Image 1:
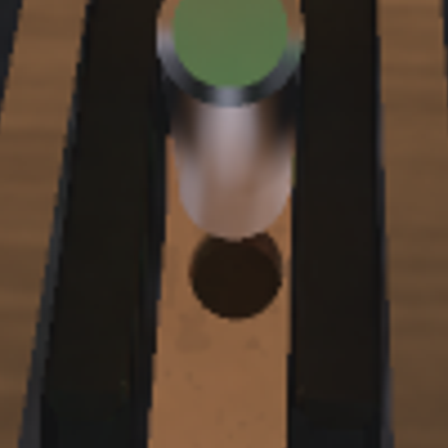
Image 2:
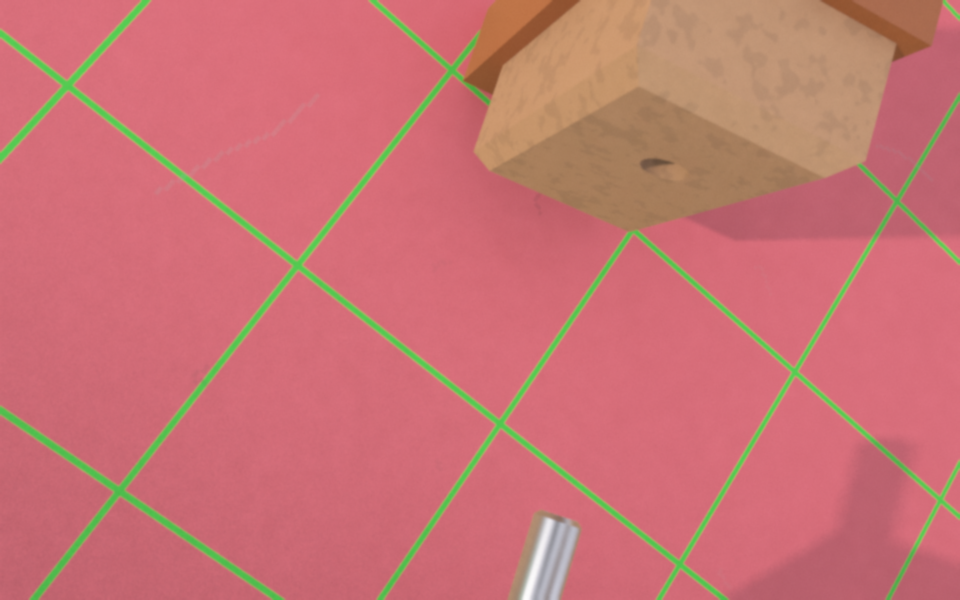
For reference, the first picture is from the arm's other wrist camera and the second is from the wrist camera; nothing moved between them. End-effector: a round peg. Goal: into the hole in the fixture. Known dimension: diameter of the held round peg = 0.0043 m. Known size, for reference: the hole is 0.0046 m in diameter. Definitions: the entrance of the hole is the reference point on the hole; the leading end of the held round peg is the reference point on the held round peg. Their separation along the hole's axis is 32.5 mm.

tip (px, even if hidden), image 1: (234, 183)
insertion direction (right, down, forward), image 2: [0.31, -0.93, 0.17]
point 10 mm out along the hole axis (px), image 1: (235, 247)
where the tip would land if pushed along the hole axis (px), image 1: (236, 271)
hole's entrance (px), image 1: (236, 270)
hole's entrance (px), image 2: (664, 169)
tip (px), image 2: (559, 515)
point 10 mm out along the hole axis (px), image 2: (633, 271)
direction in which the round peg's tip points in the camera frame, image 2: [0.31, -0.93, 0.17]
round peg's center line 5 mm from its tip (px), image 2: (542, 573)
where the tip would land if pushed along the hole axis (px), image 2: (664, 169)
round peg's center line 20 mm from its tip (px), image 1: (232, 103)
